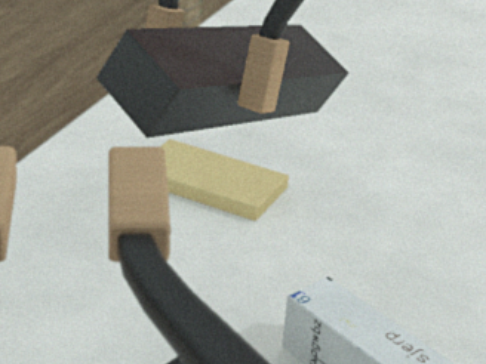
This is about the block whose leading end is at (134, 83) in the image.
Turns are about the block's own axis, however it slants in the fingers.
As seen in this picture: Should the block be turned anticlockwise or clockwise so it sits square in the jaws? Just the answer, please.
Anticlockwise
